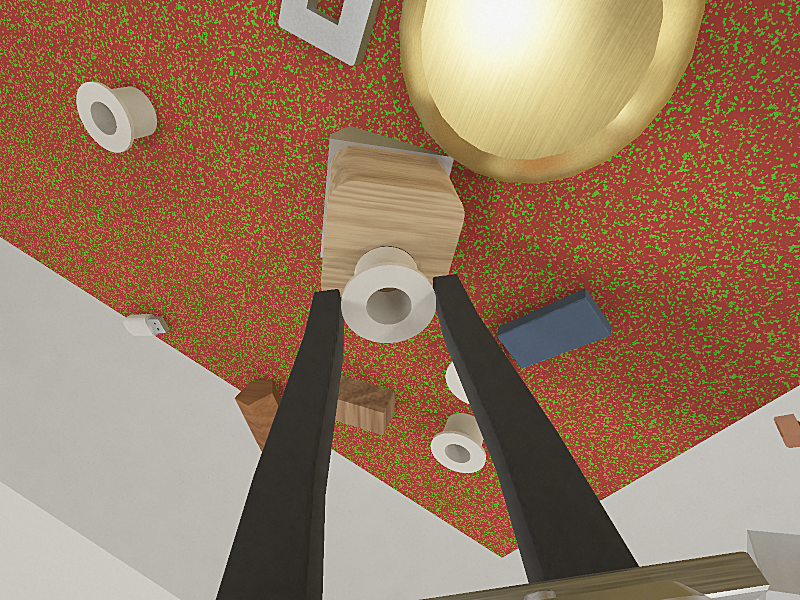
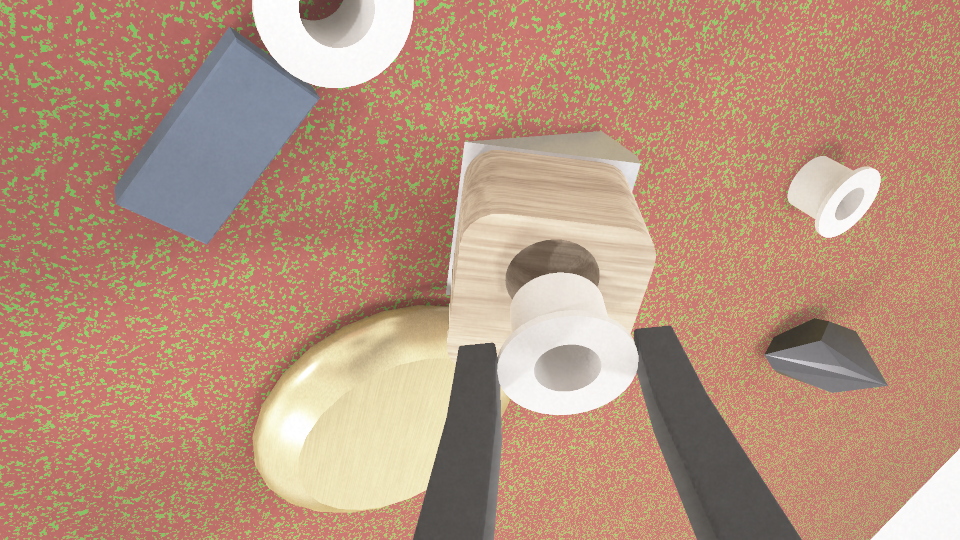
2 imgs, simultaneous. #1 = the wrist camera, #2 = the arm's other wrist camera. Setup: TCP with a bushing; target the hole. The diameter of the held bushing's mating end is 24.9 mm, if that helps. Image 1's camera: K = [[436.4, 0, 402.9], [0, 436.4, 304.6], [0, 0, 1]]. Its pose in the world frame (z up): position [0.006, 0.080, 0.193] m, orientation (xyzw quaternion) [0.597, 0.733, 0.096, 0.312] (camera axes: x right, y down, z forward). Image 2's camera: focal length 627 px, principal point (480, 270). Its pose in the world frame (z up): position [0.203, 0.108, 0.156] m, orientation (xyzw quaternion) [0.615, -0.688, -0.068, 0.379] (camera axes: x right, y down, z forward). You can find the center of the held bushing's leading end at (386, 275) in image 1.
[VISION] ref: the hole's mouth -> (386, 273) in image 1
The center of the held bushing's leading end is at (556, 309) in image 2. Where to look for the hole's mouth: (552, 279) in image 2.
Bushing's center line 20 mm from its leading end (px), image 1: (388, 304)
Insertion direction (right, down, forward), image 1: [-0.10, -0.61, 0.78]
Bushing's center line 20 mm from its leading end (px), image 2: (566, 364)
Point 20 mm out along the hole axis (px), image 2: (559, 327)
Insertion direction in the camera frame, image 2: [0.01, -0.57, 0.82]
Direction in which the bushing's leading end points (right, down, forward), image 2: [-0.02, -0.61, 0.79]
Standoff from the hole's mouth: 7.8 mm
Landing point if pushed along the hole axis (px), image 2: (553, 291)
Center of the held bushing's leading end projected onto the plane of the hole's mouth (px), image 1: (384, 264)
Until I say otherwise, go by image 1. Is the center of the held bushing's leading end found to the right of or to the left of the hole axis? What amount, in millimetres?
Left, 0.1 mm
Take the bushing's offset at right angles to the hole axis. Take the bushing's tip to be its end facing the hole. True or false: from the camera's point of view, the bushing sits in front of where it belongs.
True
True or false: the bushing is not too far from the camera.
True
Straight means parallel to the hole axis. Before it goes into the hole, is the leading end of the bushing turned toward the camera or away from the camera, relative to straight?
away
